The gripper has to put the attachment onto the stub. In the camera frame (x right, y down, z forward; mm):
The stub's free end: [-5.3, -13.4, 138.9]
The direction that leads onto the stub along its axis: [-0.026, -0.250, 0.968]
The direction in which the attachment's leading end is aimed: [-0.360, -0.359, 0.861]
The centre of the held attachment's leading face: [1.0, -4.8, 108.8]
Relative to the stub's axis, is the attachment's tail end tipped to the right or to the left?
Right
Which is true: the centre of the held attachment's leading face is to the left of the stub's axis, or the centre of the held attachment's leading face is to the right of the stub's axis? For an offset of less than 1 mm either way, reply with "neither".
Right
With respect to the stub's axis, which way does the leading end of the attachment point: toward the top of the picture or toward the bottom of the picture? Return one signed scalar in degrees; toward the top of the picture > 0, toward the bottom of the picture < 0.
7.6
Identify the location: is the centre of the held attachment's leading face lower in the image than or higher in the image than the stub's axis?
Lower
